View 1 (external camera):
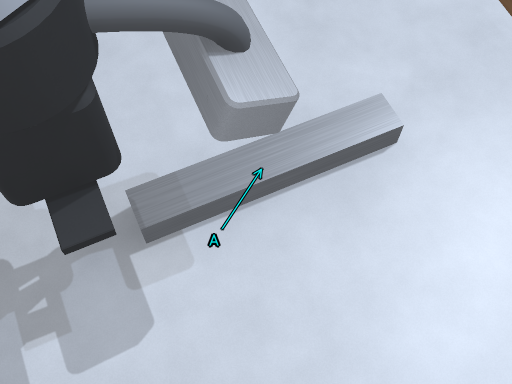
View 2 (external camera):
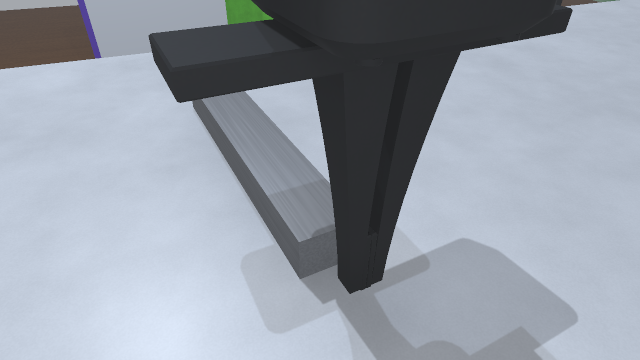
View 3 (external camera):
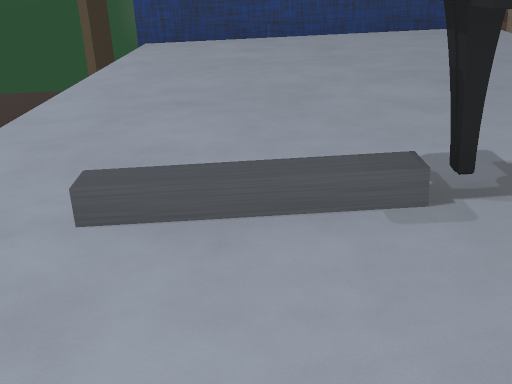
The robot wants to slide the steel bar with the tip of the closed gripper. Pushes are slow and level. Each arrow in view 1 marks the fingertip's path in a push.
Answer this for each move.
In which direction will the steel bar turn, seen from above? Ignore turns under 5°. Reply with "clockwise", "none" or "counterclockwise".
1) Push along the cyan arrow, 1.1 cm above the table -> clockwise
